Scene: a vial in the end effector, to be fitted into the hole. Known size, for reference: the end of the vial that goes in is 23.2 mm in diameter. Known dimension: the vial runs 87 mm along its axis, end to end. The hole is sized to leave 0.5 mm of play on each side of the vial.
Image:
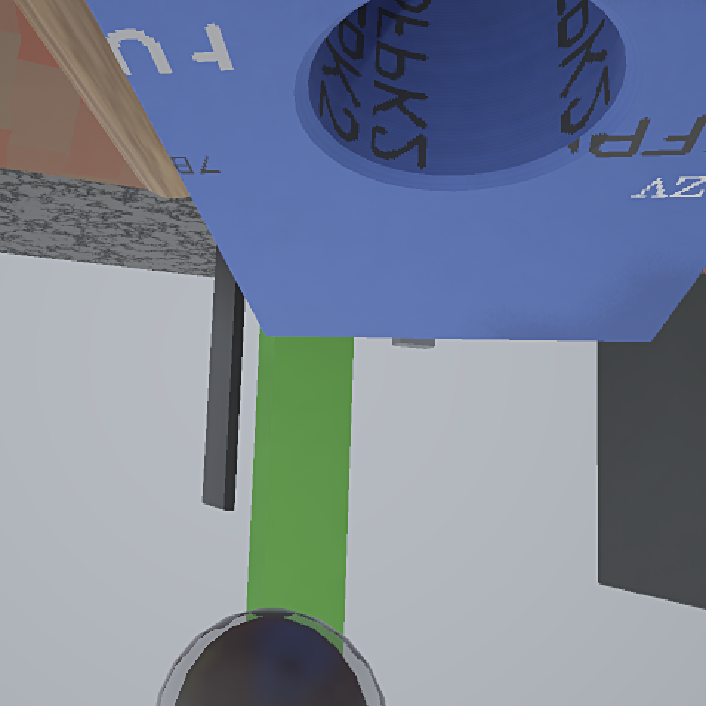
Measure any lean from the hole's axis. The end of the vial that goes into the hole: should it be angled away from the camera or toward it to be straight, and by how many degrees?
Toward the camera, 11°
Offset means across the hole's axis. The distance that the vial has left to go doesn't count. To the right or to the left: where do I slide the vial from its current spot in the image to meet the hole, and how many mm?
To the right, 14.1 mm
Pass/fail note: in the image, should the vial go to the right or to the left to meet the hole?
To the right
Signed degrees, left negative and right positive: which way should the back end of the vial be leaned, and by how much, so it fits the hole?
-5°
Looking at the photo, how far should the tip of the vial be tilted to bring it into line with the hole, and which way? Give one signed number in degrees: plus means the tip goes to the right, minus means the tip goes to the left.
5°
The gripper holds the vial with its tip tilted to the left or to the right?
The tip is tilted to the left.
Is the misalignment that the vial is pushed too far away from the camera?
Yes
